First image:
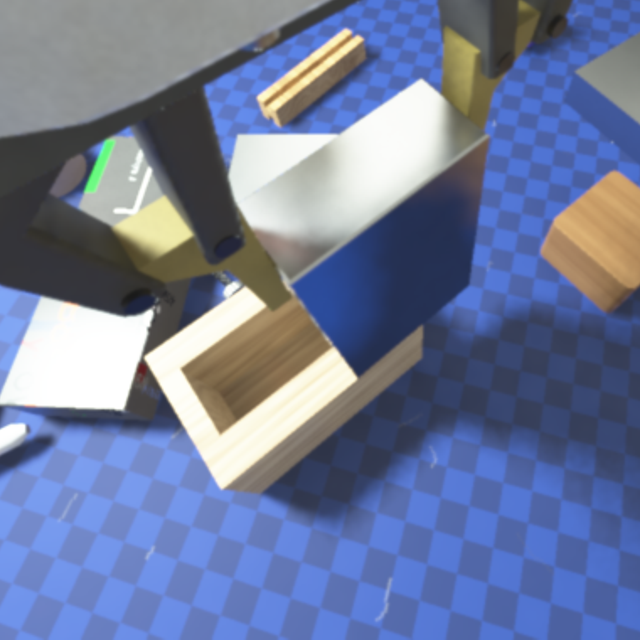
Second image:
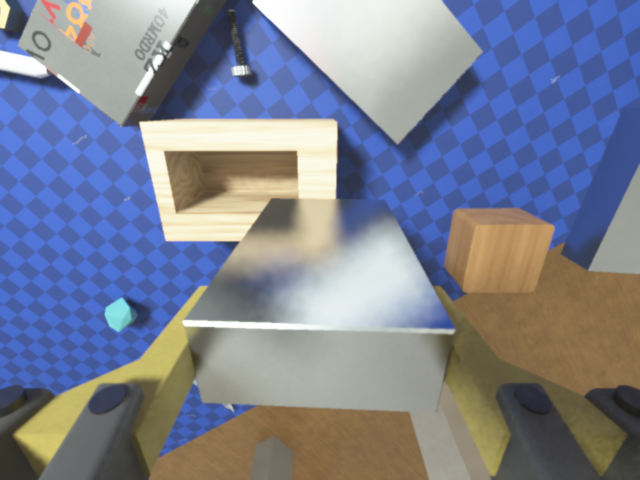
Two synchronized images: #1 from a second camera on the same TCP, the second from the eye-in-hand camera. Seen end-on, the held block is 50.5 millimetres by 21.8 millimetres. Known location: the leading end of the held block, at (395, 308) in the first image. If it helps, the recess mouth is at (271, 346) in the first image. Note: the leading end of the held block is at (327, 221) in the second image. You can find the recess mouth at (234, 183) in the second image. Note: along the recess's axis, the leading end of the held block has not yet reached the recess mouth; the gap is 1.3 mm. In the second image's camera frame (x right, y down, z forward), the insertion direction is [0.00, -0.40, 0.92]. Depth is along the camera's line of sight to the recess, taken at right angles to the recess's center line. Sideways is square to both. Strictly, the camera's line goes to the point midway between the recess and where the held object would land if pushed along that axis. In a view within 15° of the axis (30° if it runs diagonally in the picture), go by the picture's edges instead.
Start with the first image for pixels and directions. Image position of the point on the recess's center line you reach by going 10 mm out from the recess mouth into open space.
(263, 337)
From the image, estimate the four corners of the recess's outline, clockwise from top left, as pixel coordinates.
(178, 368), (315, 270), (361, 325), (220, 436)
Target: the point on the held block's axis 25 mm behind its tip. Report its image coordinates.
(389, 282)
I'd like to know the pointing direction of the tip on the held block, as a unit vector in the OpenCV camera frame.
[0.06, 0.45, 0.89]
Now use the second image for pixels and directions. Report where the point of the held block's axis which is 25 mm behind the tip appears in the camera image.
(325, 243)
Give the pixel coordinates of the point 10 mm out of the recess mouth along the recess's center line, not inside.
(227, 188)
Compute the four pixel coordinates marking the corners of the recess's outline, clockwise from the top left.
(163, 150), (297, 150), (299, 213), (175, 213)
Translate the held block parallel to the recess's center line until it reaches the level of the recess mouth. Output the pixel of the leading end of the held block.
(327, 220)
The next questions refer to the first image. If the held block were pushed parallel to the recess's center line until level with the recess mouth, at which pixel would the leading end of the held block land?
(395, 309)
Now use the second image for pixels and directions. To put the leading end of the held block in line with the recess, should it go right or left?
Left
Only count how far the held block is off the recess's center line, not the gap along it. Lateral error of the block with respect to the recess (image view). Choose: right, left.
Right
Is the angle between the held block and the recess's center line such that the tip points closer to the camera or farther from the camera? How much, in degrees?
1 deg closer
